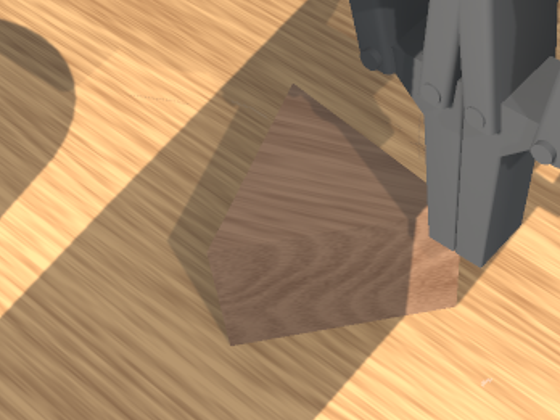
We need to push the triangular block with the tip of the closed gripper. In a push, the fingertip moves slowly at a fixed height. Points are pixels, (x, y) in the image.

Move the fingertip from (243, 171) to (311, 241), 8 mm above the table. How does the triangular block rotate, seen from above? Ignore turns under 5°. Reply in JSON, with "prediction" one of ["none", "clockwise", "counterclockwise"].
{"prediction": "clockwise"}
